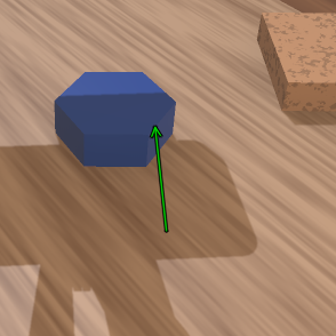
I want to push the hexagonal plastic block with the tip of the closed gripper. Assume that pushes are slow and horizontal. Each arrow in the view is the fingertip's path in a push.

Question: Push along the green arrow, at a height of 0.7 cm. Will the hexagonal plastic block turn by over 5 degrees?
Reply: Yes.
